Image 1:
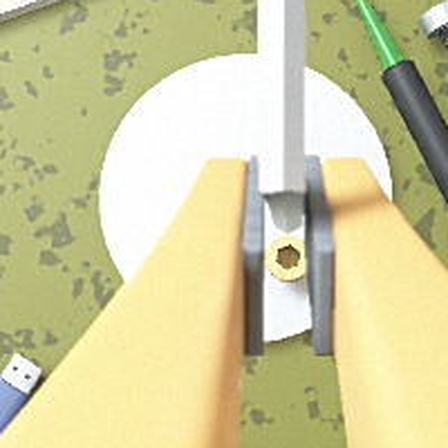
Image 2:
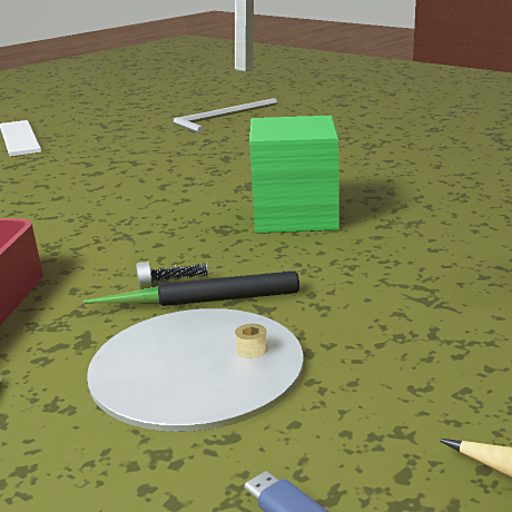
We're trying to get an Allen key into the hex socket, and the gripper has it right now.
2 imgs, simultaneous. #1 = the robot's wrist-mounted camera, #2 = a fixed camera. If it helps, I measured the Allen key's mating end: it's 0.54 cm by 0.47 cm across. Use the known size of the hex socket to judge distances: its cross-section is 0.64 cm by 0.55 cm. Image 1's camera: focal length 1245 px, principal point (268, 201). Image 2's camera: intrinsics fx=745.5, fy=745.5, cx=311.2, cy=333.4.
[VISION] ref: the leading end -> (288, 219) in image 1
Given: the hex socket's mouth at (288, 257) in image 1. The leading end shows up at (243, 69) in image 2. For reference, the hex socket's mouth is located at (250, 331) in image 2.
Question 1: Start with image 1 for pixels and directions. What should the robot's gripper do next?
Swing the Allen key's rear end 5° up in the image, pivoting on its leading end. Turn it 10° clockwise, as seen from its rear end. Shift the Allen key 0.7 mm right and 3.9 mm up in the image. Then push it straight in.
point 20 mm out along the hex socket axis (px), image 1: (288, 246)
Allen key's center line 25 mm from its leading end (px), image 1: (287, 208)
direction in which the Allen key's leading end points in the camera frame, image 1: [0.02, 0.08, 1.00]
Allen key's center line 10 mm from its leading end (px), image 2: (244, 31)
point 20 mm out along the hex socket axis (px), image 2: (246, 278)
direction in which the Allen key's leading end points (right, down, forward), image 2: [-0.06, 0.84, 0.54]
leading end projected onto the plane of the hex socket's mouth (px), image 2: (260, 333)
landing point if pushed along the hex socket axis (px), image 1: (285, 273)

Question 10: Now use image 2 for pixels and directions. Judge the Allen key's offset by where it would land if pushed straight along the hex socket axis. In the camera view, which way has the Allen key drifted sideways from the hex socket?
To the right

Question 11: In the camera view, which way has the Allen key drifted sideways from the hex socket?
To the right

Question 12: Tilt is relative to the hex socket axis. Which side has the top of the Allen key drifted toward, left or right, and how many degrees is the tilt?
Right, 4°
